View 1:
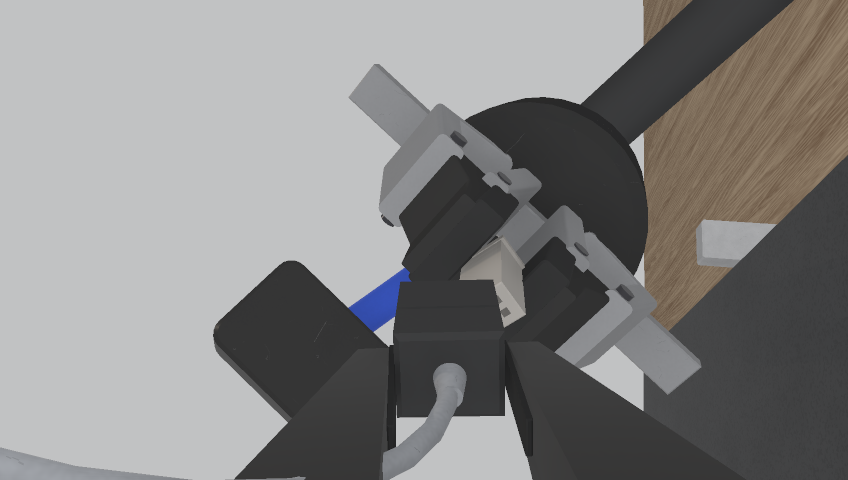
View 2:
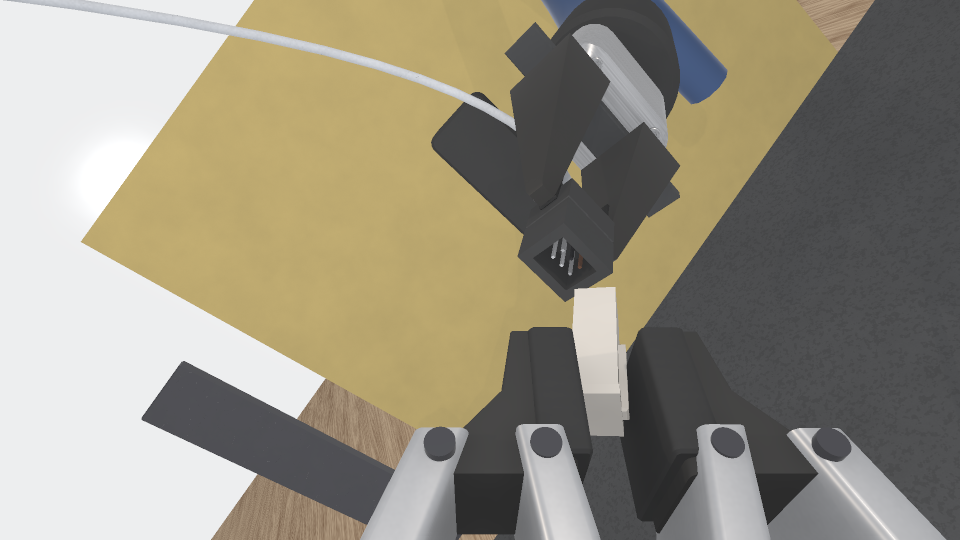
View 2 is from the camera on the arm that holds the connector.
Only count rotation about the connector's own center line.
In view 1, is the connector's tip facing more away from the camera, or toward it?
Toward

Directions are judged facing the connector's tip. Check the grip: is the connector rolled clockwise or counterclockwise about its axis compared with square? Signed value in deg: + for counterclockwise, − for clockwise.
-14

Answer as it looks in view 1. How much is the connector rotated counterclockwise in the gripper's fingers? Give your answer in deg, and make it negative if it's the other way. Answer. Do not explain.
-14
